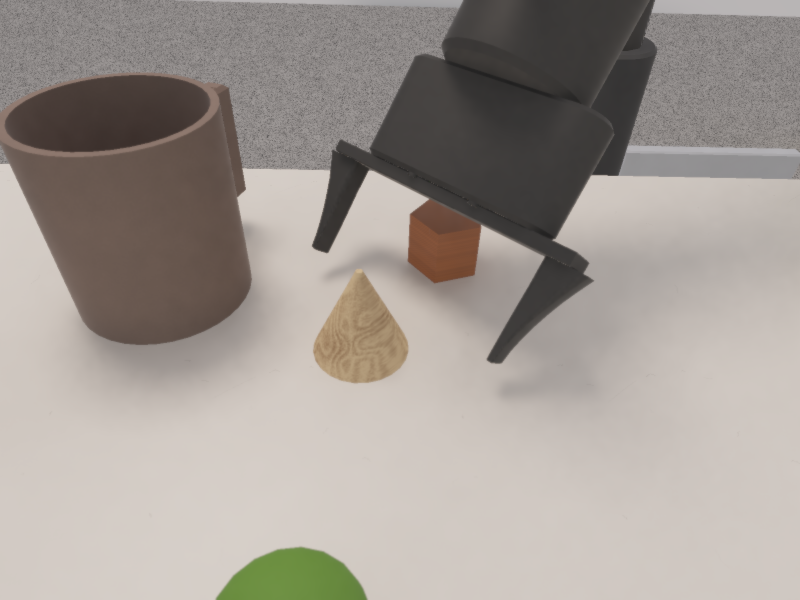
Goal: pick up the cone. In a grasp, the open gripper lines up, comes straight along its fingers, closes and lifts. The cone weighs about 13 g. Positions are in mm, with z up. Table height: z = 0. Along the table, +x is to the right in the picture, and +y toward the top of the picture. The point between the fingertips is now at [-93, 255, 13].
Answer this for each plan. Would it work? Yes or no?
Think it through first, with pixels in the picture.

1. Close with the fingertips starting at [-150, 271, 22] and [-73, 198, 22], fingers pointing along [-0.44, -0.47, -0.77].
Open fingertips: [274, 262] and [448, 385]
Their height above the table: 22 mm
Way in: clear.
The fingers overlap it by 19 mm from their tips.
Width at the pads: 24 mm
Once gripped, the pads press on it about 25° from head-on.
Weight: about 13 g
Center of mass: [360, 328]
The pads can hold that.
Answer: Yes
